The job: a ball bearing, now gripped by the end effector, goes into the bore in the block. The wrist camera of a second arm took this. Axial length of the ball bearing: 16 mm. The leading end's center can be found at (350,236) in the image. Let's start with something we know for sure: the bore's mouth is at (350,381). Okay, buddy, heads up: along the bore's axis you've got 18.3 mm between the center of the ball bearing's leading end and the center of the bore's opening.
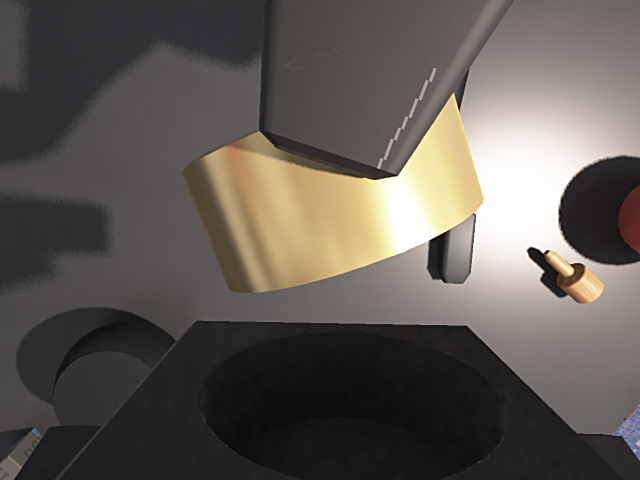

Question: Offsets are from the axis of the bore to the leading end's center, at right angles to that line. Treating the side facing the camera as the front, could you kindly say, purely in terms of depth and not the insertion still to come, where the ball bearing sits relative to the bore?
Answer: Behind it

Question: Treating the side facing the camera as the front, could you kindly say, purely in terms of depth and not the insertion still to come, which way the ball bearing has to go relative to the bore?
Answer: Toward the front

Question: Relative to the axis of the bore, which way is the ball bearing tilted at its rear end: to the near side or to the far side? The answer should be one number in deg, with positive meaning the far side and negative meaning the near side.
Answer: -4

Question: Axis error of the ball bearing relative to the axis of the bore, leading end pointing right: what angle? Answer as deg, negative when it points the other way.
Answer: 21

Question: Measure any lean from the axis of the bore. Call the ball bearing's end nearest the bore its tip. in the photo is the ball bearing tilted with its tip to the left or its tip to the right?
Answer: right

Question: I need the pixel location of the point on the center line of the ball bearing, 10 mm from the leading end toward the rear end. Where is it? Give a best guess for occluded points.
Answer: (327,170)

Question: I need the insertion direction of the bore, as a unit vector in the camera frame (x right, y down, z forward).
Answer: [-0.02, 0.99, 0.14]

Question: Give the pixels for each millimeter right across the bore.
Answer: 7.6

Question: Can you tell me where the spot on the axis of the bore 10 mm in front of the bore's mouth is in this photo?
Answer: (352,308)

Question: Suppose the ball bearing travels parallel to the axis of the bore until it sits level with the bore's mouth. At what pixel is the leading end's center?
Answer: (346,355)

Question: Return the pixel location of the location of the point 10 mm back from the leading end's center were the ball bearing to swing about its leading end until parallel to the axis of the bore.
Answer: (352,166)

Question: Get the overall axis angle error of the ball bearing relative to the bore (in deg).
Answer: 21°
